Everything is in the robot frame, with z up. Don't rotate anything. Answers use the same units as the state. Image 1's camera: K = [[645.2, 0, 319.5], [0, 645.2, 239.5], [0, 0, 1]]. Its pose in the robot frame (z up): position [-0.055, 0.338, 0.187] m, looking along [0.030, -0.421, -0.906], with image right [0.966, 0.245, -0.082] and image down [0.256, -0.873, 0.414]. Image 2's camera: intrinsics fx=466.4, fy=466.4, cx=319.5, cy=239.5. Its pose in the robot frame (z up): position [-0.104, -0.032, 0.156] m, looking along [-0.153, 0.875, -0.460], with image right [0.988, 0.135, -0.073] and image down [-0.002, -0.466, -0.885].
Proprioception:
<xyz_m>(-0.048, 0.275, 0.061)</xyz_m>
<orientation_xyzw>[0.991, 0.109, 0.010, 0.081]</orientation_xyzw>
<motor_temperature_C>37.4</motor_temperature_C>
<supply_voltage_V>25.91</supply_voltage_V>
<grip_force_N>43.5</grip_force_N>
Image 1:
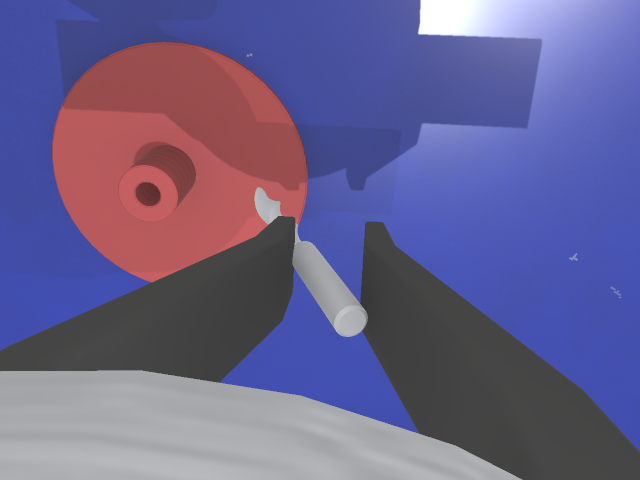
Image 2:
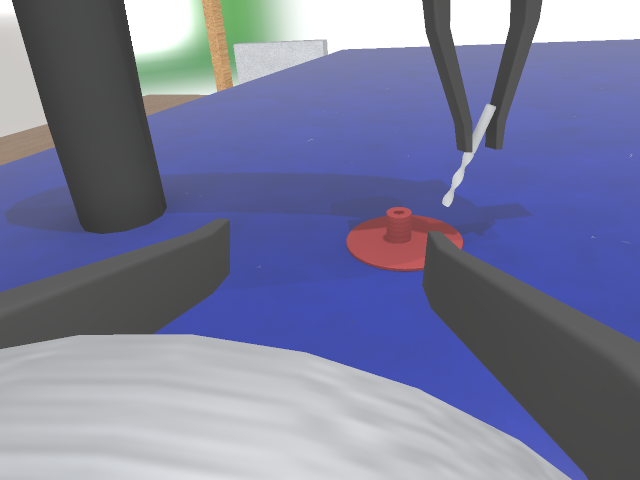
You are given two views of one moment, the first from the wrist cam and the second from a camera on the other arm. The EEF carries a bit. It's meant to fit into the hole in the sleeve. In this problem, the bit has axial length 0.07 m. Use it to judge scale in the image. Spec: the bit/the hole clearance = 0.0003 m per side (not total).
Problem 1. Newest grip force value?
43.5 N
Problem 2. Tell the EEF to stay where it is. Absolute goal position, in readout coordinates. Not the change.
(-0.048, 0.275, 0.061)
